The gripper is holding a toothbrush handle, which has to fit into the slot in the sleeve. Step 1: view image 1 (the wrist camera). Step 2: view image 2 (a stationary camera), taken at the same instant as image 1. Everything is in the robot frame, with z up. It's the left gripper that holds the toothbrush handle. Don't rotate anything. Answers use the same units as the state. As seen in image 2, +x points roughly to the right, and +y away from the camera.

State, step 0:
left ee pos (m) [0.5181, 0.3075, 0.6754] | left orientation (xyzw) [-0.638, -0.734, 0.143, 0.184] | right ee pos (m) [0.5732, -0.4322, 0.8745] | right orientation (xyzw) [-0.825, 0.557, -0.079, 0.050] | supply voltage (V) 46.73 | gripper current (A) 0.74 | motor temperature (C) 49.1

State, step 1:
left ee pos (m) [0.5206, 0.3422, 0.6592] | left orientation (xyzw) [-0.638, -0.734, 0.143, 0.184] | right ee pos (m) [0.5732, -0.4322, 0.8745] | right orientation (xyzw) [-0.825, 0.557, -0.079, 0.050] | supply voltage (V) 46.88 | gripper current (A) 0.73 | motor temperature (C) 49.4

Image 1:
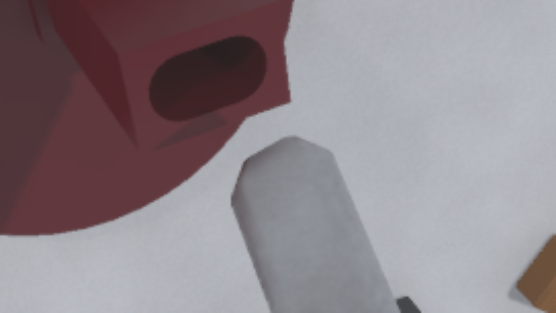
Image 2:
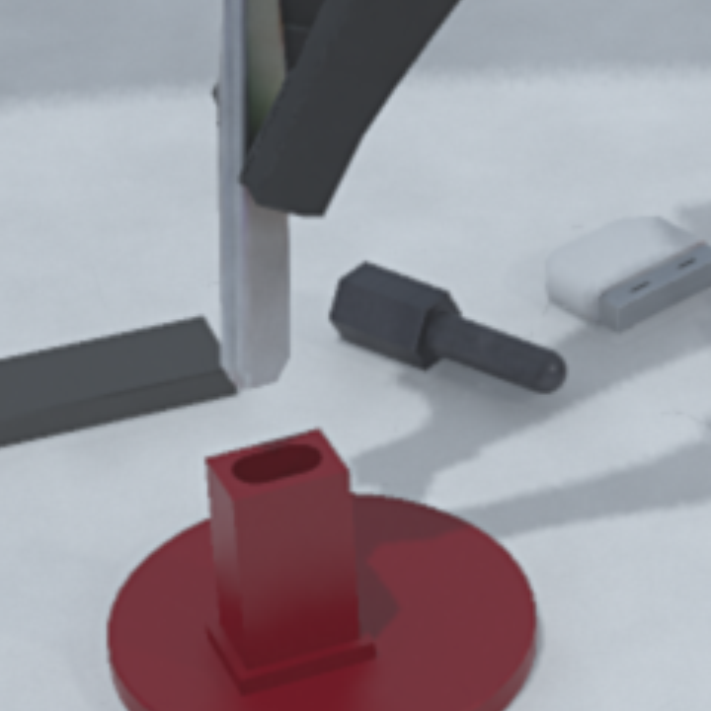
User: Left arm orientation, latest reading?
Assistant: [-0.638, -0.734, 0.143, 0.184]
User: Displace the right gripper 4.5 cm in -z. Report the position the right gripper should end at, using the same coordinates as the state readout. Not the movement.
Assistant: [0.5732, -0.4322, 0.8295]
